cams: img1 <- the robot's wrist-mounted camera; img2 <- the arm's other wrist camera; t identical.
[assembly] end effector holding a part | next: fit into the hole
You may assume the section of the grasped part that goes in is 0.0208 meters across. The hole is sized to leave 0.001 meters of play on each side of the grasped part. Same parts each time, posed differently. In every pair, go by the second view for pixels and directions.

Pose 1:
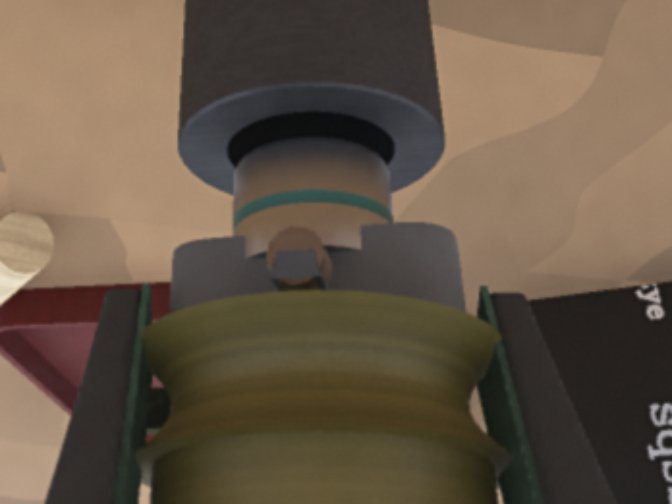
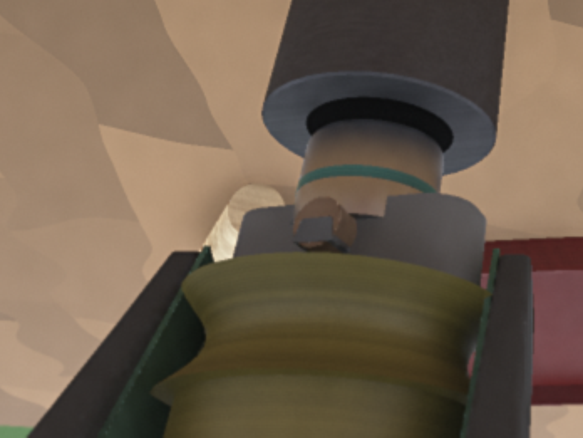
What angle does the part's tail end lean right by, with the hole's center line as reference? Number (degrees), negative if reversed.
0
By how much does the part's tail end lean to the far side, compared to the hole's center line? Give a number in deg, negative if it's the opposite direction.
0
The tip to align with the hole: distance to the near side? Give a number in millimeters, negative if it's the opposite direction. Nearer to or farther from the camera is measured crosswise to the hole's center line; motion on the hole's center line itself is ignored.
0.0
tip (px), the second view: (377, 149)
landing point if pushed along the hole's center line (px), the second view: (380, 132)

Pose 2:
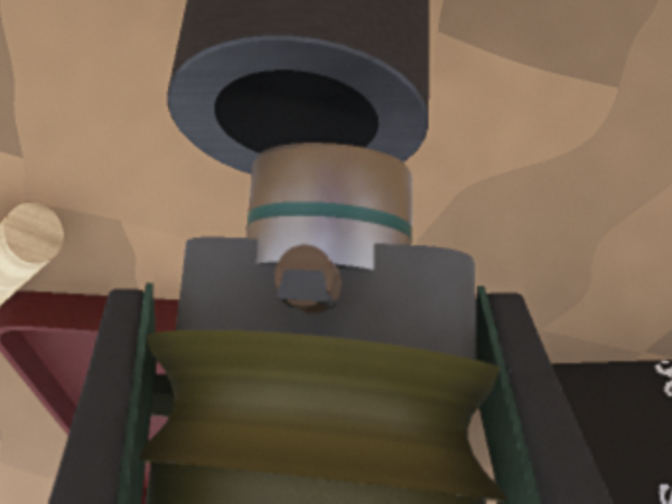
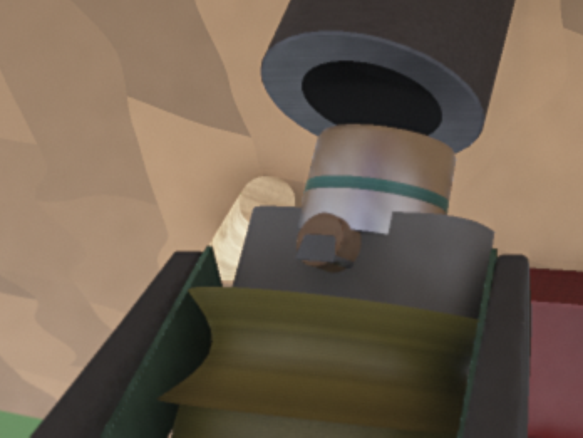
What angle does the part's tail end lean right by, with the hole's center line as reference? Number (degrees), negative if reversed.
+7
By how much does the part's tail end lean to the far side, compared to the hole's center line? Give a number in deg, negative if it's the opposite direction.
+13
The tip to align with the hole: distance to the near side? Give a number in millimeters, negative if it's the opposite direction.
-3.8
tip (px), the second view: (388, 144)
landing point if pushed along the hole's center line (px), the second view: (403, 99)

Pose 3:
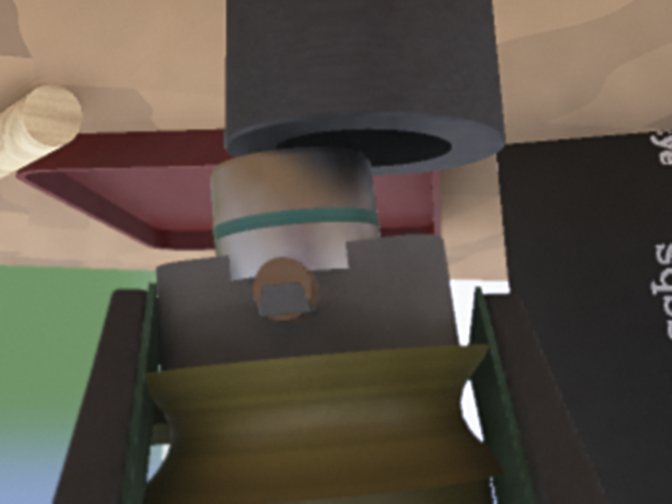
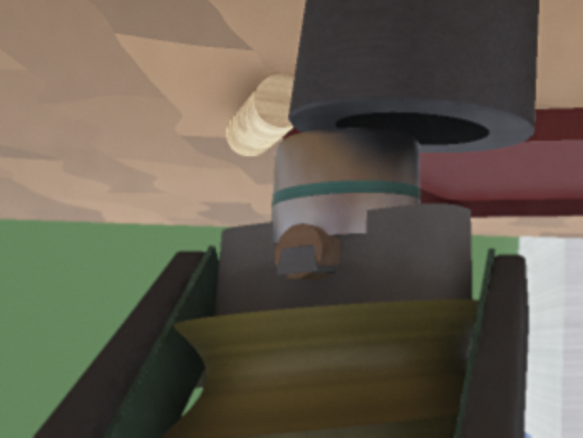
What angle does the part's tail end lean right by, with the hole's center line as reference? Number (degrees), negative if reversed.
+5
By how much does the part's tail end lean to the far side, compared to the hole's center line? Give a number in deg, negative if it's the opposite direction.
-1
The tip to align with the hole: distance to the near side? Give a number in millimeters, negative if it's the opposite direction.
+2.8
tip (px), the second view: (349, 143)
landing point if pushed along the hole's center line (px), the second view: (351, 130)

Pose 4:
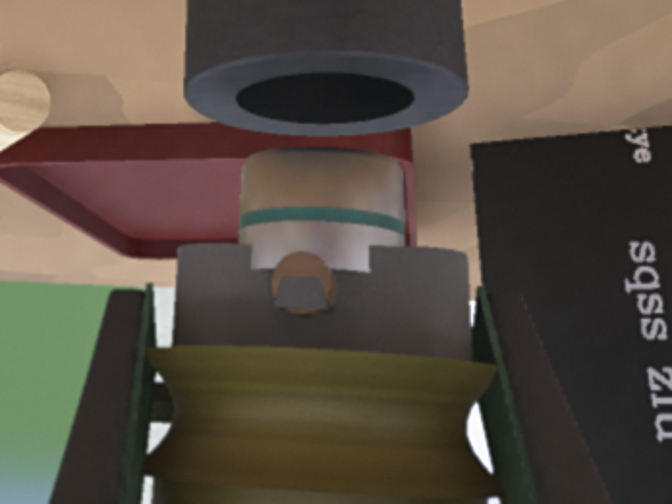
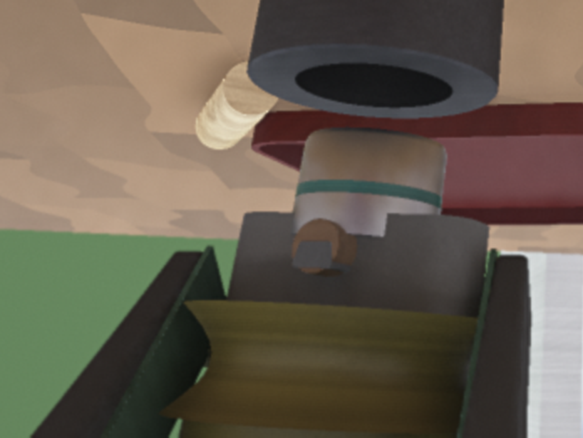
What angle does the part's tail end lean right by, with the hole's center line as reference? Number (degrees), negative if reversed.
-2
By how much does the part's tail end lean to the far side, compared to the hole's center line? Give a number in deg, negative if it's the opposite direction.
+1
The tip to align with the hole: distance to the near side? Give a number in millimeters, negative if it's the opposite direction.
+5.8
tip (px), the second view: (378, 143)
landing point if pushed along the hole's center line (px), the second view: (383, 98)

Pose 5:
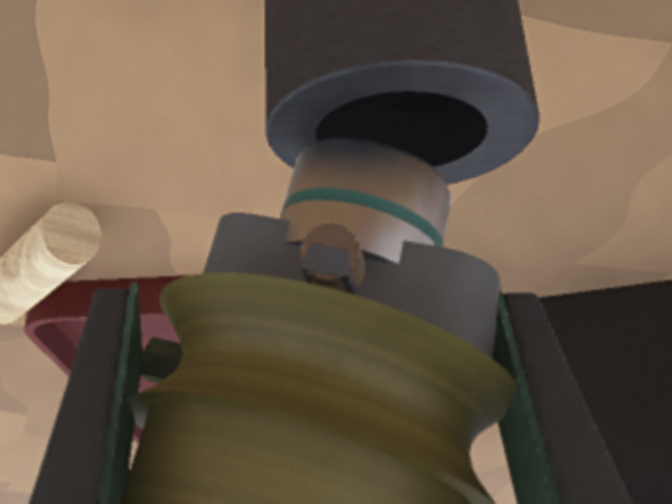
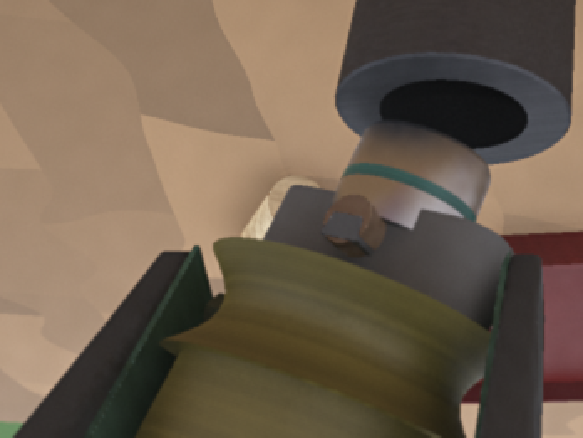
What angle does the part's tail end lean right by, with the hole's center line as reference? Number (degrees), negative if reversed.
-15
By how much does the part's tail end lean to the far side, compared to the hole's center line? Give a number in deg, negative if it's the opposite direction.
+4
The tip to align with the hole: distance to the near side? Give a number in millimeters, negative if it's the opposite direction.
+3.8
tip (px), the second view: (429, 153)
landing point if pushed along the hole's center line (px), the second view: (433, 125)
